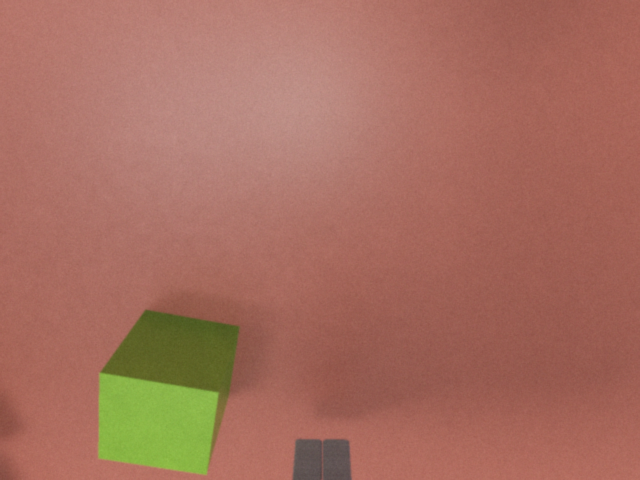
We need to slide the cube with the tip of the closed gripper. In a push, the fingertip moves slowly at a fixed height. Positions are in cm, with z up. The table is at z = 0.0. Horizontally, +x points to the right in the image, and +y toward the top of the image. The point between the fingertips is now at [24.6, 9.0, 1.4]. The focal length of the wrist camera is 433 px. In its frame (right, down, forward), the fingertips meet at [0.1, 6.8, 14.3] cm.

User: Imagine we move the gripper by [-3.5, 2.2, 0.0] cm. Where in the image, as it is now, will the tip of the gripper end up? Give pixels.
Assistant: [211, 395]

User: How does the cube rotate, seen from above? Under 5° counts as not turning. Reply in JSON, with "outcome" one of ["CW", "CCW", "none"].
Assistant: {"outcome": "none"}

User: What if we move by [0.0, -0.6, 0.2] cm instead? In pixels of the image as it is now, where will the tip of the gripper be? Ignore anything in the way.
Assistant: [322, 464]
